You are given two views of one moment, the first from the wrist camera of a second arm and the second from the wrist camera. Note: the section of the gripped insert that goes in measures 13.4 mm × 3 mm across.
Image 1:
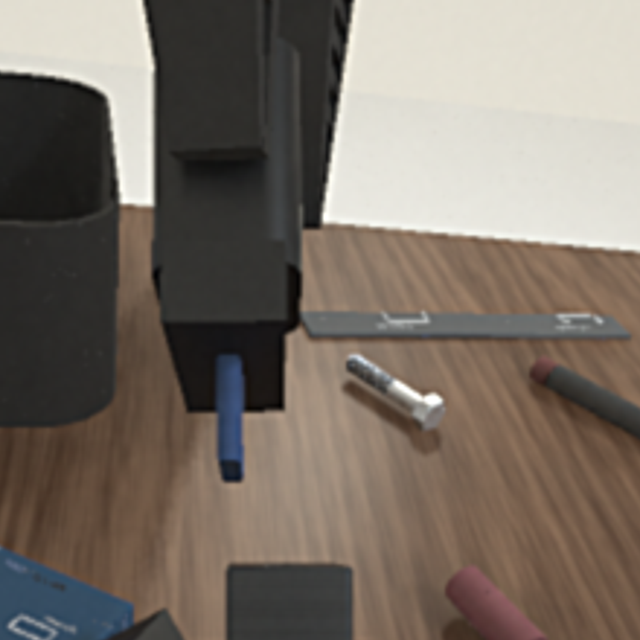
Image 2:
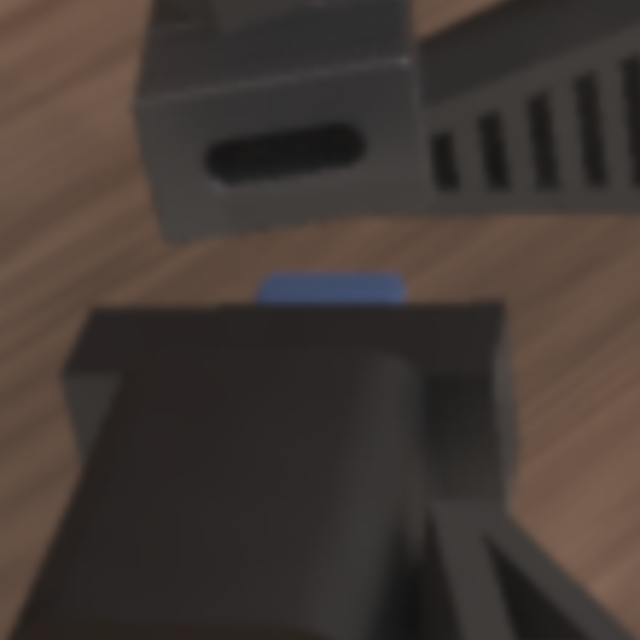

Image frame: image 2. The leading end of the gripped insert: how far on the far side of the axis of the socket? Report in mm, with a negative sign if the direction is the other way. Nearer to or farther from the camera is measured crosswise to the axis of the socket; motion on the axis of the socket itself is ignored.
+6.4
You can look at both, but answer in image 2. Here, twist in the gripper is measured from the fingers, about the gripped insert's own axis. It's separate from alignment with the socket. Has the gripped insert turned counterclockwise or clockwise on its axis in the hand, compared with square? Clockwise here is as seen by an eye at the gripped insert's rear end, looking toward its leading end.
counterclockwise
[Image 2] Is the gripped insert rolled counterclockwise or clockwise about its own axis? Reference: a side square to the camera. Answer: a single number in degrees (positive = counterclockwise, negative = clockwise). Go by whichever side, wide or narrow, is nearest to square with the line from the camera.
+22
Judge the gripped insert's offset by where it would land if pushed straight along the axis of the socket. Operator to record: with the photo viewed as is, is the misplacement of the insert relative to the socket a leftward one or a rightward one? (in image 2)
Rightward
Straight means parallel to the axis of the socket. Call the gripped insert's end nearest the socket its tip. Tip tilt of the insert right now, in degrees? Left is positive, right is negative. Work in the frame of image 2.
-10°
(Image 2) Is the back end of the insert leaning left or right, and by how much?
Left, 10°
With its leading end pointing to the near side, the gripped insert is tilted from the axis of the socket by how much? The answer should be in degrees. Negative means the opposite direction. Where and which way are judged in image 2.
+2
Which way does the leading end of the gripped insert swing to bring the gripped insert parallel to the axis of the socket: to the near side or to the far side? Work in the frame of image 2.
far side
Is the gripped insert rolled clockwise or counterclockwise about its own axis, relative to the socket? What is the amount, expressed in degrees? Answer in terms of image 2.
2° clockwise
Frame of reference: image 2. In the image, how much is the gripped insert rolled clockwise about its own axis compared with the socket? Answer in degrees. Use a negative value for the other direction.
+2
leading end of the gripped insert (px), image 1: [231, 471]
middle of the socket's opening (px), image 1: [284, 564]
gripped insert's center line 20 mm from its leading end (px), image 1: [230, 326]
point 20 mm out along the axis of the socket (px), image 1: [284, 416]
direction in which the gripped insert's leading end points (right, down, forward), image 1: [0.01, 0.99, -0.16]
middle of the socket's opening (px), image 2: [284, 156]
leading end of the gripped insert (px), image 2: [333, 286]
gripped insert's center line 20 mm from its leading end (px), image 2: [290, 423]
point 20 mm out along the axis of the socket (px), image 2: [279, 269]
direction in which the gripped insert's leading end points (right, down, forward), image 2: [0.22, -0.56, 0.80]
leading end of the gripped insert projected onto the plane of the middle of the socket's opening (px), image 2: [332, 217]
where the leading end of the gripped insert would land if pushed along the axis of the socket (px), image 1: [231, 565]
